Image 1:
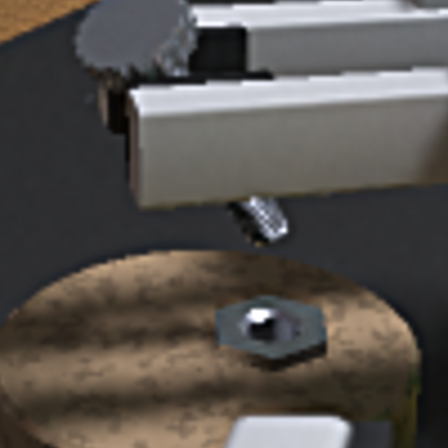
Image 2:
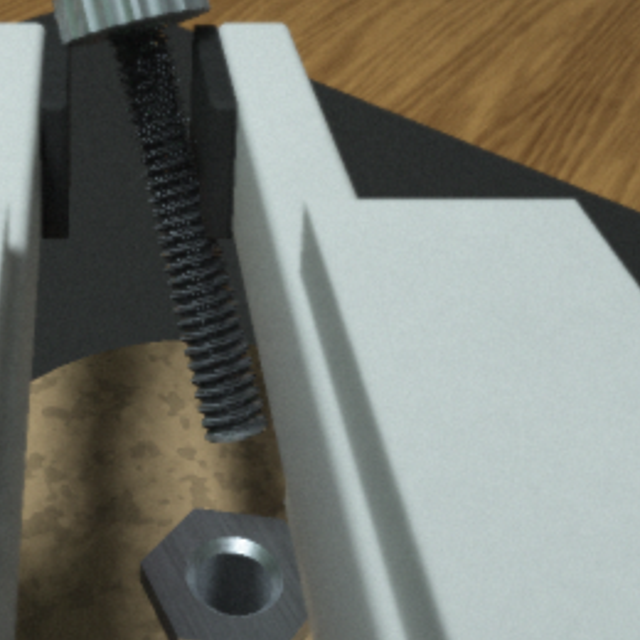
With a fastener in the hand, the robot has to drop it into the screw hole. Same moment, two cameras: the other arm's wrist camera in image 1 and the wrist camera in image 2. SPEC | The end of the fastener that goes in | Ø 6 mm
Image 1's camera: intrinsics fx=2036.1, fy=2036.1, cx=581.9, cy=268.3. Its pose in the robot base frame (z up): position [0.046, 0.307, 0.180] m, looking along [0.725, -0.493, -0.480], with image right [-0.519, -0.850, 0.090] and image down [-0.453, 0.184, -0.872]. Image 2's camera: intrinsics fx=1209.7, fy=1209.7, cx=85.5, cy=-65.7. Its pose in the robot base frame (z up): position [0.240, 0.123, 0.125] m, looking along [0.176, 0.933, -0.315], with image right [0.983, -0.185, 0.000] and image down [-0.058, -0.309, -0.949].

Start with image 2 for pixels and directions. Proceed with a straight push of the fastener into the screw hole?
Not yet. Tilt the fastener's tail end 17.7° to the right and 27.2° toward the viewer, pivoting on its leading end. Move the fastener 1 mm toward the viewer. Then push it straight in.
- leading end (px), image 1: (267, 230)
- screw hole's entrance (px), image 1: (271, 325)
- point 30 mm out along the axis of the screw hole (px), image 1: (274, 130)
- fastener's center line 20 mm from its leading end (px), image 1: (204, 136)
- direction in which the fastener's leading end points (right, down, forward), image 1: [0.29, 0.58, 0.76]
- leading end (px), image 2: (237, 433)
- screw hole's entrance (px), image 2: (234, 575)
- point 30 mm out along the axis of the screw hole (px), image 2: (248, 296)
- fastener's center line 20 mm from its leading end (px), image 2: (181, 208)
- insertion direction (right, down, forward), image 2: [0.00, 0.95, 0.31]
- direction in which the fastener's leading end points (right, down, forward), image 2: [0.23, 0.95, -0.18]
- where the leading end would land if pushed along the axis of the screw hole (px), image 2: (230, 568)
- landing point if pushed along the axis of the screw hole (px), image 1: (266, 327)
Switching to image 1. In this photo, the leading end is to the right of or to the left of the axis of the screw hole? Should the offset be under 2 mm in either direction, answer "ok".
ok
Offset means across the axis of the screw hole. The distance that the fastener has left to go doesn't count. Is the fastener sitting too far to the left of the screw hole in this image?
Yes
